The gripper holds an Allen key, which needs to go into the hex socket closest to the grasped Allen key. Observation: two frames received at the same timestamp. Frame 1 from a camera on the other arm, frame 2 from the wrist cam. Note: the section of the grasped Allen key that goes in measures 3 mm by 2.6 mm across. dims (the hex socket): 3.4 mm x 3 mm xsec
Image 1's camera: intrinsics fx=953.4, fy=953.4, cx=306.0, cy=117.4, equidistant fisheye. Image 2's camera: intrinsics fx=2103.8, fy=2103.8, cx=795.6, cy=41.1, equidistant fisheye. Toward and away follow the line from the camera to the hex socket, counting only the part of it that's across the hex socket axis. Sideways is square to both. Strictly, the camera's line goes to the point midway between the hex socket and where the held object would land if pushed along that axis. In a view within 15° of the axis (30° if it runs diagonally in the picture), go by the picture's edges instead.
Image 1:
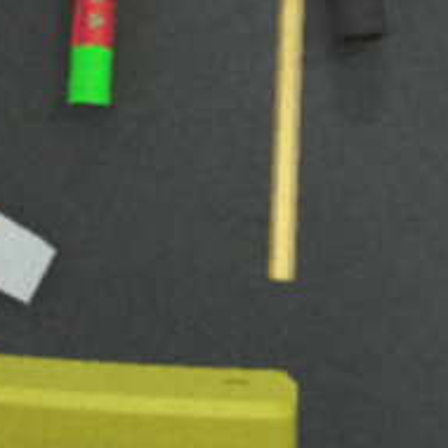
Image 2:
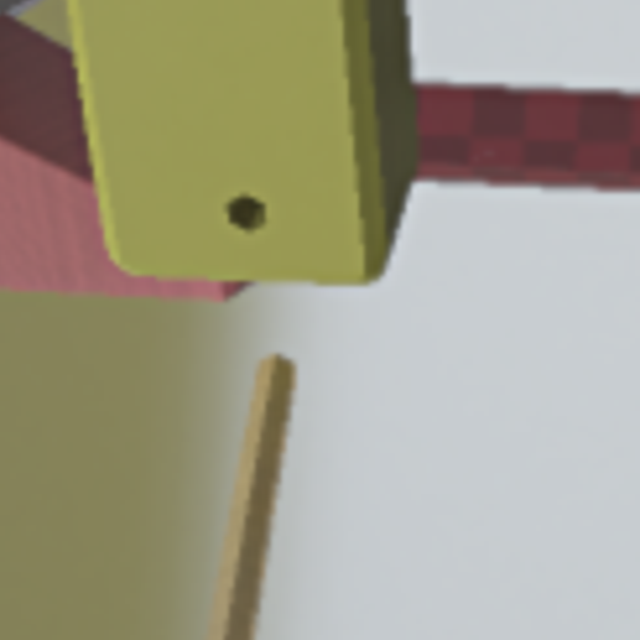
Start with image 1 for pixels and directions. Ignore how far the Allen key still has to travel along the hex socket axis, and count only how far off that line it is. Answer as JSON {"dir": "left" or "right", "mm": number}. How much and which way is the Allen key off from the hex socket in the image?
{"dir": "right", "mm": 5}
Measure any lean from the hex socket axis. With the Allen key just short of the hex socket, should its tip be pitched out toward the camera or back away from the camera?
Back away from the camera
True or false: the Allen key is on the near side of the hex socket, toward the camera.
False
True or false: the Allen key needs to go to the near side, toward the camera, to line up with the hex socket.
True
